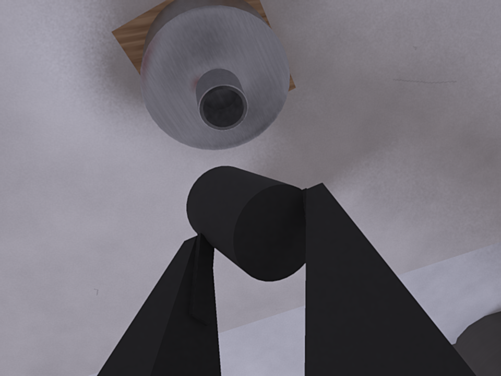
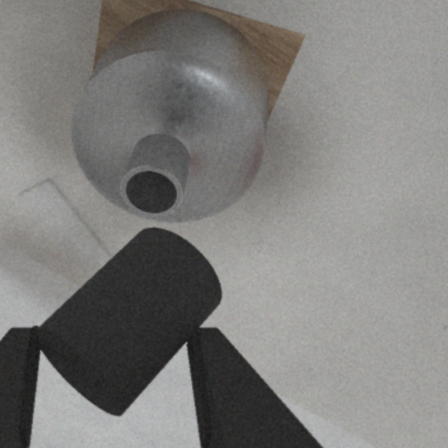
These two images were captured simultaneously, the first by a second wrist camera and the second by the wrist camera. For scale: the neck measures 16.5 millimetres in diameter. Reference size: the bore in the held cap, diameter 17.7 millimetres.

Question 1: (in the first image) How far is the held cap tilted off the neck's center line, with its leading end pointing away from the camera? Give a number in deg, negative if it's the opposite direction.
+19
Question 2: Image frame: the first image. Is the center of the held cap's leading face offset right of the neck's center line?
No
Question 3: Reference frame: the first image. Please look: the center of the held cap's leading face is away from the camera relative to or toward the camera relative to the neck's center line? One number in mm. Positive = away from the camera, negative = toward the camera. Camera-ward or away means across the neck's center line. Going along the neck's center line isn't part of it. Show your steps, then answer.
The first image: leading end at x=223, y=204, neck at x=223, y=108
The second image: leading end at x=177, y=270, neck at x=151, y=192
Let g be the gap along the axis, d the offset away from the first image's camera, and s the offset to the right in the first image
s ≈ -6.5 mm
In the first image it looks 25.2 mm out along the axis: 0.43 g + 0.9 d + 0.05 s = 25.2
In the second image it looks 13.2 mm out along the axis: 0.63 g - 0.75 d - 0.21 s = 13.2
Solving: g = 33.5 mm, d = 12.4 mm
=> +12.4
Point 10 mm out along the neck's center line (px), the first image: x=227, y=122
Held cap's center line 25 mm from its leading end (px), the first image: x=267, y=227
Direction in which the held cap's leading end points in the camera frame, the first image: [-0.46, -0.18, 0.87]
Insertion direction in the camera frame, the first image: [-0.16, -0.57, 0.80]
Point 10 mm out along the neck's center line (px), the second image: x=143, y=217
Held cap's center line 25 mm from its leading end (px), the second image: x=95, y=355
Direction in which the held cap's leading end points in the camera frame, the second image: [0.66, -0.65, 0.39]
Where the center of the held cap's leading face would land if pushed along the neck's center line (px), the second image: x=198, y=171
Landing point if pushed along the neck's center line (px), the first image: x=212, y=144
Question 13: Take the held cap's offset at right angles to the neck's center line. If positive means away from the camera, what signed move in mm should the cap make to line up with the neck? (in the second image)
+9.6 mm
